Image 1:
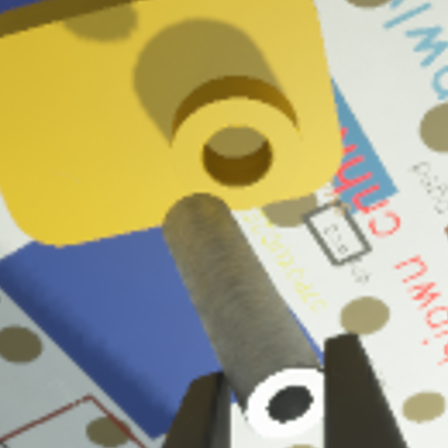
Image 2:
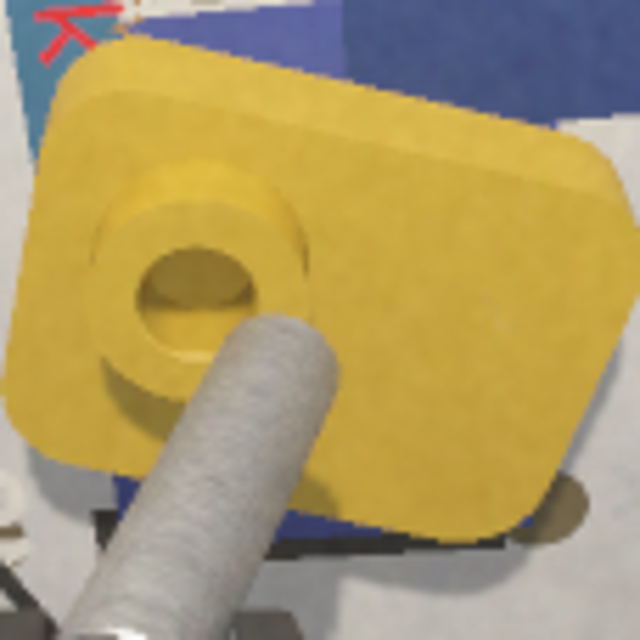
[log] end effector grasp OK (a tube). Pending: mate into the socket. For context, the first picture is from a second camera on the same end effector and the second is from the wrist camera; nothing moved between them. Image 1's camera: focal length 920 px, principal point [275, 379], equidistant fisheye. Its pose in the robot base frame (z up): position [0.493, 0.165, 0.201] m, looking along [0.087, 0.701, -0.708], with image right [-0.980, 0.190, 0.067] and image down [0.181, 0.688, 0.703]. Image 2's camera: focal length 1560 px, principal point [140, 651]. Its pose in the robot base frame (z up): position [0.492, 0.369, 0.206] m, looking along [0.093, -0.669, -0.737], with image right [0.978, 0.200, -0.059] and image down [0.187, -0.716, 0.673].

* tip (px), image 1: [197, 224]
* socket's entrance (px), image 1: [236, 156]
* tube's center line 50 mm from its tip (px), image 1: [272, 370]
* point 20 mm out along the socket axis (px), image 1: [240, 207]
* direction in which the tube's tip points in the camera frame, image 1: [-0.31, -0.61, 0.73]
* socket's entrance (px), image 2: [196, 305]
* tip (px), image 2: [278, 370]
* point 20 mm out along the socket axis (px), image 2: [191, 392]
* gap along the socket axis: 17 mm
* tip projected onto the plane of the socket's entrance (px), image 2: [277, 296]
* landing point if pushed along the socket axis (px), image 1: [197, 179]
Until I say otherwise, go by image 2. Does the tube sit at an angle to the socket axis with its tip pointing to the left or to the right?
right
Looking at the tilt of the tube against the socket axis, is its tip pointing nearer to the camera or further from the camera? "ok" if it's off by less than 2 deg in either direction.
ok
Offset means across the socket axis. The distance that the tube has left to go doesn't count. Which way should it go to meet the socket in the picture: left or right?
Left
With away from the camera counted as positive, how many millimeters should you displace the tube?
1 mm
